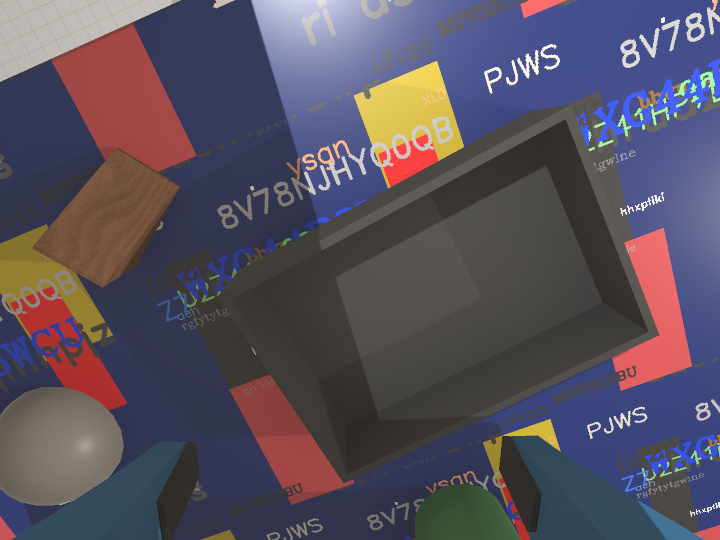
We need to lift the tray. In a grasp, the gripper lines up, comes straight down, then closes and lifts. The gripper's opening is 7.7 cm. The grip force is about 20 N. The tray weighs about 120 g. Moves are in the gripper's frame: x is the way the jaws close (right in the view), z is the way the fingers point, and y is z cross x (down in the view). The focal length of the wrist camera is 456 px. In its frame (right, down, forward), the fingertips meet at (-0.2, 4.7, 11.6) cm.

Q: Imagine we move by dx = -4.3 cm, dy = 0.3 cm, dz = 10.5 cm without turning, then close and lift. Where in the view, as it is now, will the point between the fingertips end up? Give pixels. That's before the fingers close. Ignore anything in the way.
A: (259, 314)

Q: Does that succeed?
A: Yes.

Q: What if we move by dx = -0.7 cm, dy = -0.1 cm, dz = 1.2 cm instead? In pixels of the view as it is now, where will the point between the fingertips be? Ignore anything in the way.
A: (326, 424)

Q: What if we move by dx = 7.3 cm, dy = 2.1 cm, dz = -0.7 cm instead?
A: (633, 537)

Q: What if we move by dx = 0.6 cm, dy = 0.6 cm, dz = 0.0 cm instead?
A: (374, 474)

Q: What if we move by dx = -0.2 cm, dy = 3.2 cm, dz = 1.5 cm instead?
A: (343, 510)

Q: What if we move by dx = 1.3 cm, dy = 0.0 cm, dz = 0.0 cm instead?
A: (401, 454)

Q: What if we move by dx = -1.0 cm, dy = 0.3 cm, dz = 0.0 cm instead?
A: (311, 465)

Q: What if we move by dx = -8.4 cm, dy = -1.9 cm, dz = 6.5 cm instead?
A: (126, 301)
